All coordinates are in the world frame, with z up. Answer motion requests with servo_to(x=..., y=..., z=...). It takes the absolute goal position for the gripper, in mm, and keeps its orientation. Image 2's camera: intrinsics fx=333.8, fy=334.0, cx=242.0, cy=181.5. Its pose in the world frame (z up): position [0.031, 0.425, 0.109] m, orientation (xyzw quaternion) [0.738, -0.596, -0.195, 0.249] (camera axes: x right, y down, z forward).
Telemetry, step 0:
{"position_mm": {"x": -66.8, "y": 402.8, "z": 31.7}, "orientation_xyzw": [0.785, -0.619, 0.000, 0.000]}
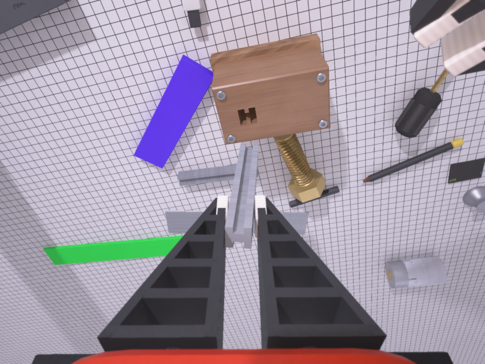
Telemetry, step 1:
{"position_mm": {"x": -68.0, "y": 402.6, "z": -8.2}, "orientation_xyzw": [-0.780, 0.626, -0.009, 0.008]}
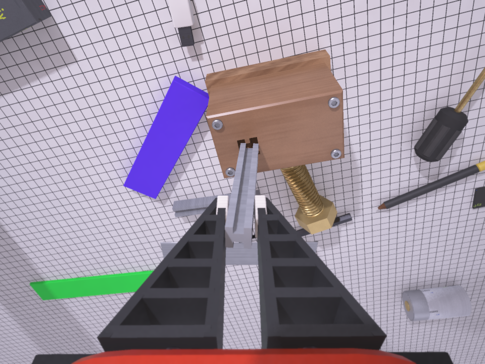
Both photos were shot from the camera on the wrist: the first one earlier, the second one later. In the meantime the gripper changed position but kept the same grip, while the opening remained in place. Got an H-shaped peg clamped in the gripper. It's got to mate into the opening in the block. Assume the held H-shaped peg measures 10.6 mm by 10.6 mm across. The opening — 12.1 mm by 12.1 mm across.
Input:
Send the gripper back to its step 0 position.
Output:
servo_to(x=-66.8, y=402.8, z=31.7)
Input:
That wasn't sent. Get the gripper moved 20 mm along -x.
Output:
servo_to(x=-88.0, y=402.6, z=-8.2)
